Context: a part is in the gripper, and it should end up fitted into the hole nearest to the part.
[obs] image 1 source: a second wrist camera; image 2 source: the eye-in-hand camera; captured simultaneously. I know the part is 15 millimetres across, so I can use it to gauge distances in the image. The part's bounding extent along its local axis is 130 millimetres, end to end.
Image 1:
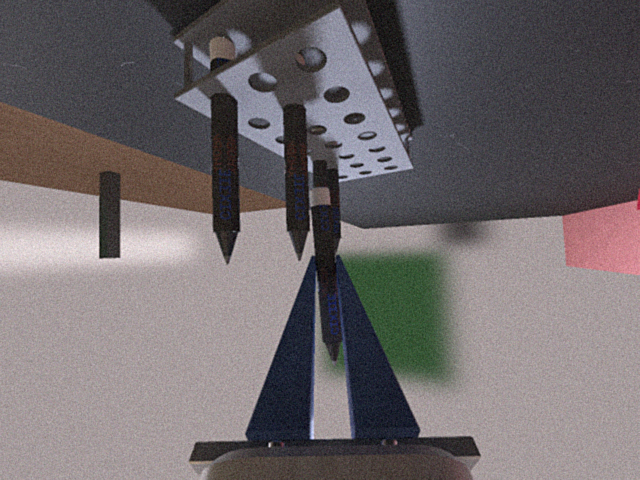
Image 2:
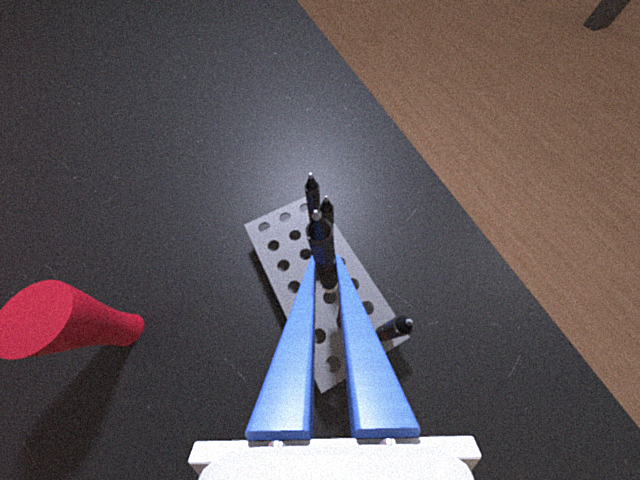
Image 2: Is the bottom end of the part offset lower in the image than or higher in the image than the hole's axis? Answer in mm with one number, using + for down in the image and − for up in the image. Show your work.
Leading end at (329, 285), hole at (329, 297)
Gap along the axis ≈ 44.7 mm
Pushed straight in, it lands at (329, 296)
Its miss has a component of 0.9 px up in the image
Scale that way ≈ 0.9 px/mm
Offset = 0.9 / 0.9 = 1.0 mm
Final answer: -1.0

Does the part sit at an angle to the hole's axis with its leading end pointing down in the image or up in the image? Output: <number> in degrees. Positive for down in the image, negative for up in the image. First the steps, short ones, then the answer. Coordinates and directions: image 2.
Leading end at (329, 285)
50 mm back along its center line: (326, 268)
If it were straight, that would be at (329, 268)
The difference has a component of 0.0 px down in the image
At about 1.24 px/mm, that's 0.0 / 1.24 = 0.0 mm
Its rear end leans asin(0.0 / 50) = 0° that way
Final answer: 0

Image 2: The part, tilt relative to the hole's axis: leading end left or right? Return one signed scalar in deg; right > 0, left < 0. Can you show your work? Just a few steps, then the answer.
Leading end at (329, 285)
50 mm back along its center line: (326, 268)
If it were straight, that would be at (329, 268)
The difference has a component of 3.4 px left
At about 1.31 px/mm, that's 3.4 / 1.31 = 2.6 mm
Its rear end leans asin(2.6 / 50) = 3° that way, so its leading end points right
Final answer: 3
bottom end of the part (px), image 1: (319, 189)
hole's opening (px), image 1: (316, 130)
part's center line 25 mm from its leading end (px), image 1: (322, 222)
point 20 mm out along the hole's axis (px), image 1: (317, 156)
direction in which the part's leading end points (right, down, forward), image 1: [-0.09, -1.00, 0.04]
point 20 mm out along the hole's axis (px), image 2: (329, 292)
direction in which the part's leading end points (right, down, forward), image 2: [0.09, 0.44, 0.90]
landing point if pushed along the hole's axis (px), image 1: (316, 131)
